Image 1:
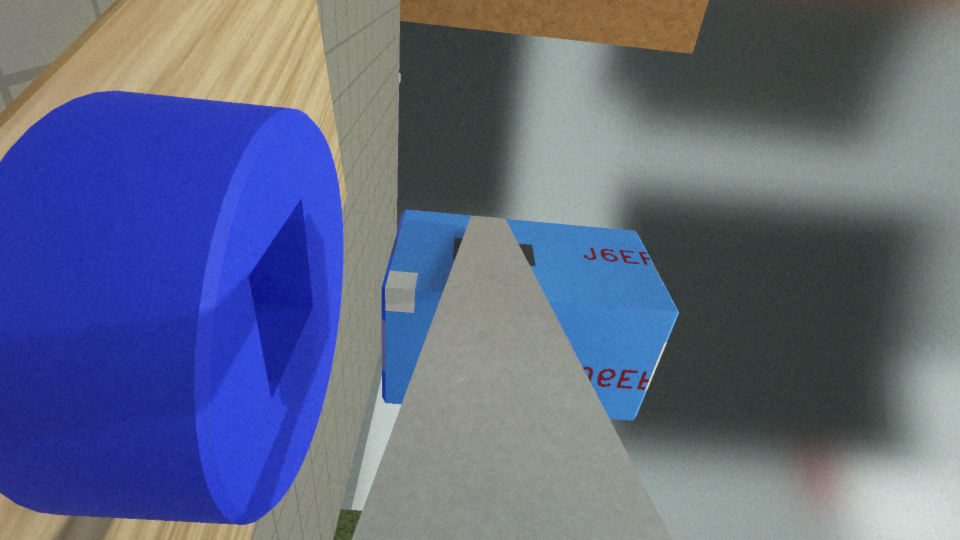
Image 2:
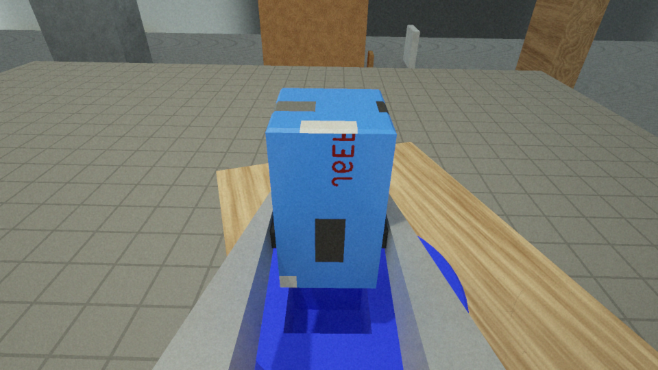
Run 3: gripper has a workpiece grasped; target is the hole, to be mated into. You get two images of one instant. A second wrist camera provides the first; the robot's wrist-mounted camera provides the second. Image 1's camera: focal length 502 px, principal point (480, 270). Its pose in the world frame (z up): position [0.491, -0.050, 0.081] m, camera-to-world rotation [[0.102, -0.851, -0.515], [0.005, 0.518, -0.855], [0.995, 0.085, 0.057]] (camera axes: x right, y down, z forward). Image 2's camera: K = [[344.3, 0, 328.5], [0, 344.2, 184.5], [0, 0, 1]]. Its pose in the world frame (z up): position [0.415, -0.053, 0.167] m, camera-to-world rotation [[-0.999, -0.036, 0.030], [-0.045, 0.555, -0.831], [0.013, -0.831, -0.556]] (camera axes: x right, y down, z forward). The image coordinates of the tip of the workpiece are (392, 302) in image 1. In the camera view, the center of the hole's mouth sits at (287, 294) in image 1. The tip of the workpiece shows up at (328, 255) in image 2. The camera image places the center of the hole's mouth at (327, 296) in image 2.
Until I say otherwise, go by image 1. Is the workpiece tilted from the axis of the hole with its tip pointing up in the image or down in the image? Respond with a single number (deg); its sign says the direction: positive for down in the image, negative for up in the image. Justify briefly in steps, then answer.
Tip at (392, 302)
50 mm back along its center line: (590, 318)
If it were straight, that would be at (590, 318)
The difference has a component of 0.2 px down in the image
At about 3.95 px/mm, that's 0.2 / 3.95 = 0.1 mm
Its tail end leans asin(0.1 / 50) = 0° that way
So: 0
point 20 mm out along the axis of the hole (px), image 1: (369, 301)
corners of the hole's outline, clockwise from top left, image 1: (301, 197), (313, 306), (271, 399), (248, 276)
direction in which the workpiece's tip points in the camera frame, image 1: [-0.99, -0.09, -0.06]
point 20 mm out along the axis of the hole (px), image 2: (328, 265)
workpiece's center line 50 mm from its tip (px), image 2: (330, 142)
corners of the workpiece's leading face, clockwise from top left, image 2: (291, 227), (365, 228), (372, 287), (283, 287)
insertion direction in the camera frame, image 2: [-0.01, 0.83, 0.56]
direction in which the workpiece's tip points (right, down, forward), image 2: [-0.01, 0.83, 0.56]
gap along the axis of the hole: 25.6 mm
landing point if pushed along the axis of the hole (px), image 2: (327, 296)
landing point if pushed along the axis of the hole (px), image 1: (287, 293)
